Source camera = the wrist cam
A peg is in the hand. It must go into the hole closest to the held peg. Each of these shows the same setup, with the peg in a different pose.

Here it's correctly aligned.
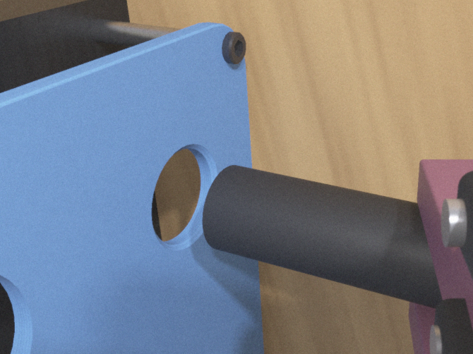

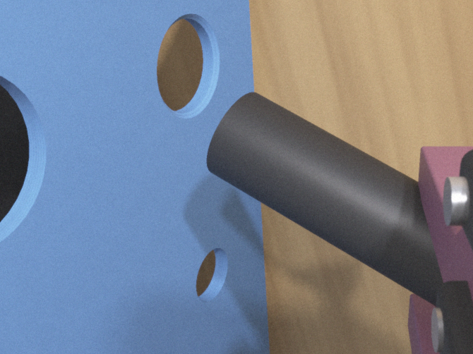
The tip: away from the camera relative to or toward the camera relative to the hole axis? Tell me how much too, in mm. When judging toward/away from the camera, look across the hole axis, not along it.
toward, 12 mm
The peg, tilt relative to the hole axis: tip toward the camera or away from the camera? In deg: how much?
toward, 7°
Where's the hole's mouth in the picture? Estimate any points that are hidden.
x=190, y=67

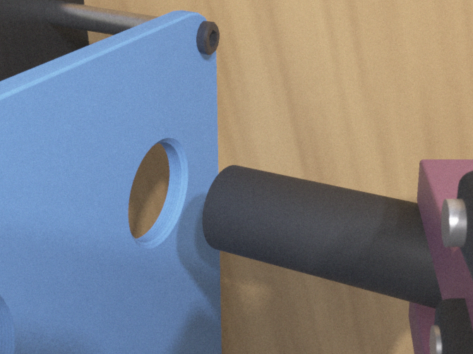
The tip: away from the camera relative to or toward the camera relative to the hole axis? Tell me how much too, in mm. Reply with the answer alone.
away, 4 mm
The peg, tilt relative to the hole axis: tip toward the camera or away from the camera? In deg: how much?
away, 9°
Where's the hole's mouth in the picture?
x=160, y=193

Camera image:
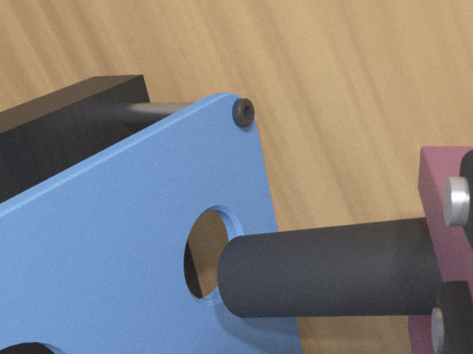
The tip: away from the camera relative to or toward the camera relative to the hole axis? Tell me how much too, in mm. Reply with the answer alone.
toward, 2 mm
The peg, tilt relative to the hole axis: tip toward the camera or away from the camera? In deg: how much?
away, 6°
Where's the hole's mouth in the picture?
x=216, y=255

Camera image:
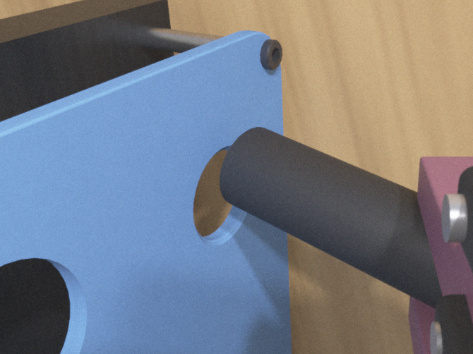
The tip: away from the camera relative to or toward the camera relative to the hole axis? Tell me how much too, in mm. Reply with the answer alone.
toward, 4 mm
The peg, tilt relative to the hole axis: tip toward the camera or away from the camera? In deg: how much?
away, 5°
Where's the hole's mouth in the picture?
x=225, y=195

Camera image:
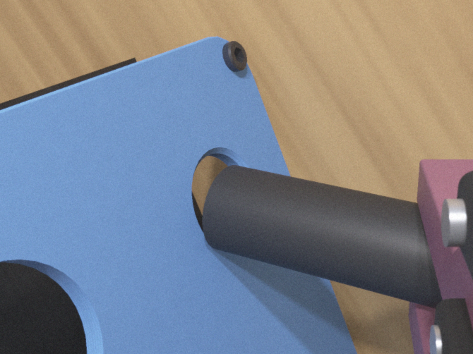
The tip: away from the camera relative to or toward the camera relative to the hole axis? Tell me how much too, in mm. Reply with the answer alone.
toward, 5 mm
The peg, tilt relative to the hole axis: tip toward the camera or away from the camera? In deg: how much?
toward, 5°
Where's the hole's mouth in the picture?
x=228, y=199

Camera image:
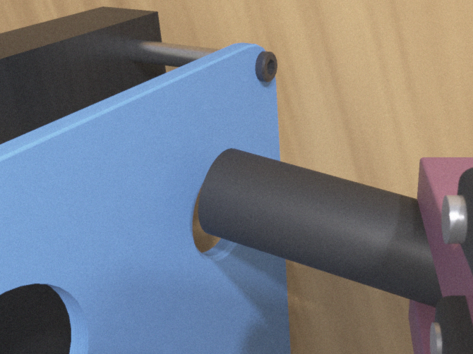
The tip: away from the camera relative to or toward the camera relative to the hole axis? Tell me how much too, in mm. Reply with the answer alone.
toward, 11 mm
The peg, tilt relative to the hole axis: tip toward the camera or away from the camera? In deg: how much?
toward, 6°
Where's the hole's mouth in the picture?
x=223, y=210

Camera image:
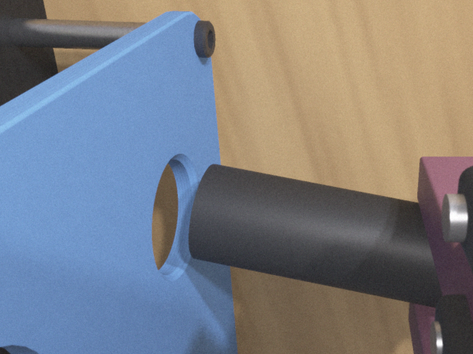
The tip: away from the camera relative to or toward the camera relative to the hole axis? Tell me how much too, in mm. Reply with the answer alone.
away, 2 mm
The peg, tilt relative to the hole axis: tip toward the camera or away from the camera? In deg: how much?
toward, 3°
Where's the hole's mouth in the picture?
x=177, y=217
